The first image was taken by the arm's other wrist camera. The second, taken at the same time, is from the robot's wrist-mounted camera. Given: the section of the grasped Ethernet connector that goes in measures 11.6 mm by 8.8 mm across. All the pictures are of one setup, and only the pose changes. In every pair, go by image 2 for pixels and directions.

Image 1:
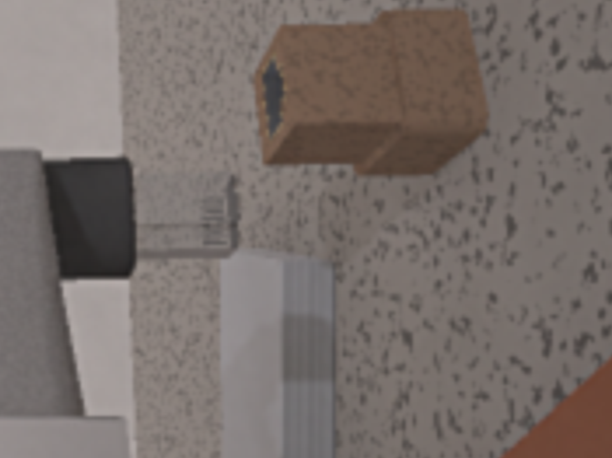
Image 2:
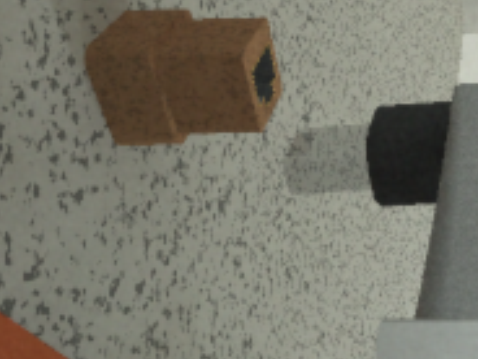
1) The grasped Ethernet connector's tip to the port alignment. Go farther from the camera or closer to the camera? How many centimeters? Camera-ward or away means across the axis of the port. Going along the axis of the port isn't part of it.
farther, 1.64 cm
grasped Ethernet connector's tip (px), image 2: [293, 160]
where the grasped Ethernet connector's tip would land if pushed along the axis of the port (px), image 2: [237, 161]

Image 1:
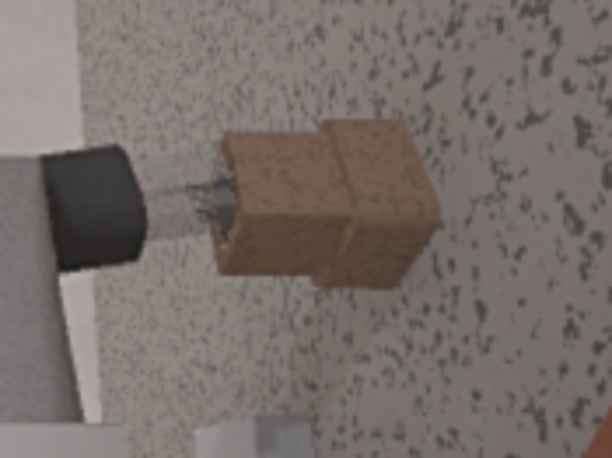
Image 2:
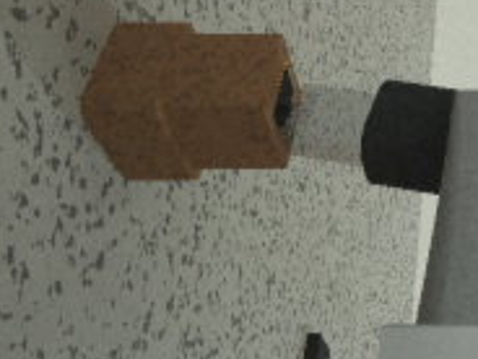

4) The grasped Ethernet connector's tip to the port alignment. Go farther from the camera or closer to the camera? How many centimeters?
closer, 0.31 cm
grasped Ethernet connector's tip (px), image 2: [296, 118]
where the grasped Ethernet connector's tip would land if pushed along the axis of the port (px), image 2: [289, 118]

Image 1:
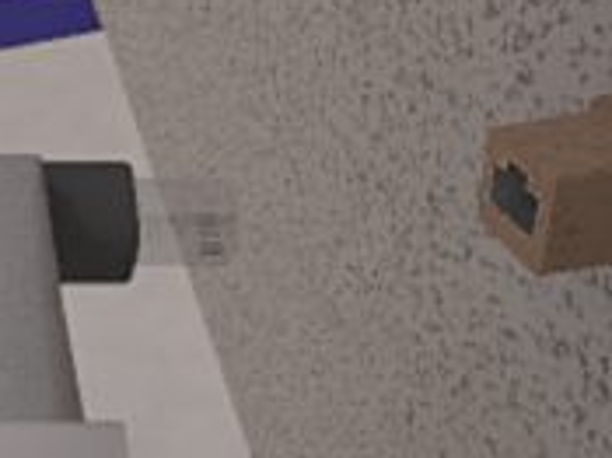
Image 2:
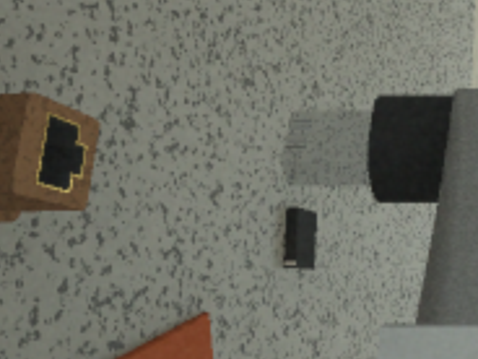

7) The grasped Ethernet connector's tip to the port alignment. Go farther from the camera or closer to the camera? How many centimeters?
closer, 0.41 cm
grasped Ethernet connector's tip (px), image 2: [289, 148]
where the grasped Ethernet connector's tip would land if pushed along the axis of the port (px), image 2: [76, 157]

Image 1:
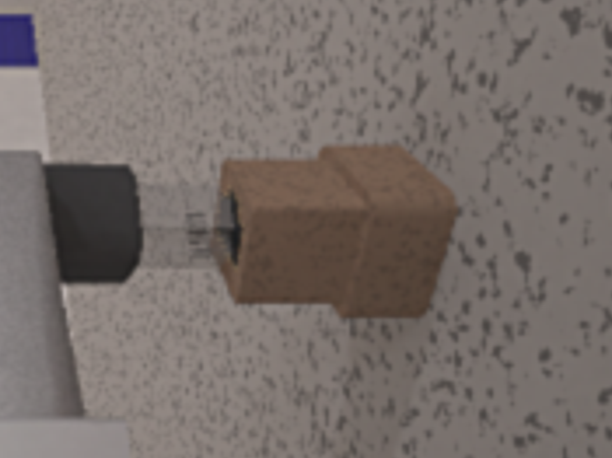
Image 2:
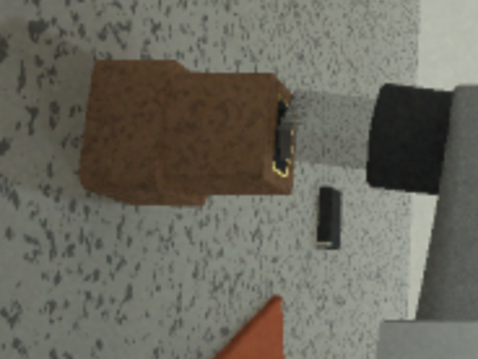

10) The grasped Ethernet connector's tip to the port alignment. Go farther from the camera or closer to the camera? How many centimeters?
farther, 0.02 cm
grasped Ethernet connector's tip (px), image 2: [287, 123]
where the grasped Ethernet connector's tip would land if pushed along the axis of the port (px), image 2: [281, 123]
